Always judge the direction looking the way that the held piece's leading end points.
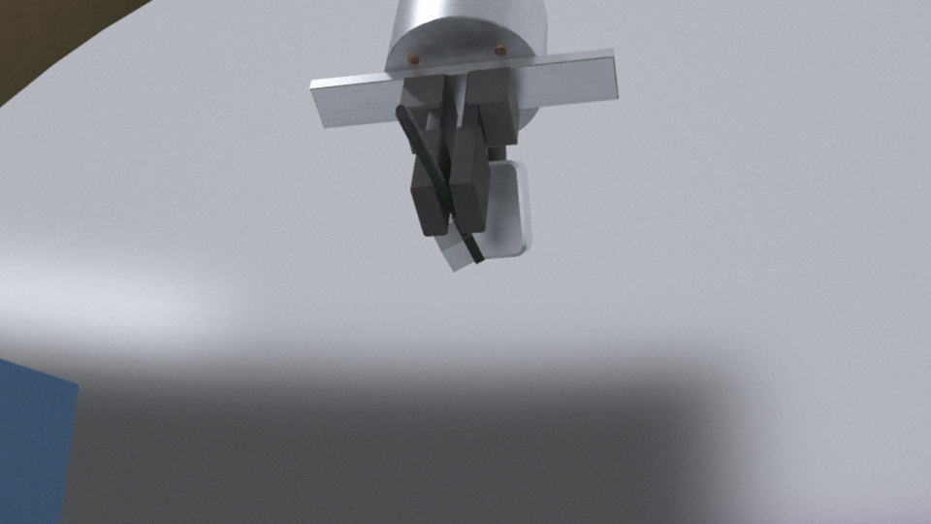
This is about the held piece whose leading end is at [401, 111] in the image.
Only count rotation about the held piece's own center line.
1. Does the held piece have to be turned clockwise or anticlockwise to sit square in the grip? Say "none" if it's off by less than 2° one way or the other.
Anticlockwise
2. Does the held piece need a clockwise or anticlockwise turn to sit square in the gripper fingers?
Anticlockwise
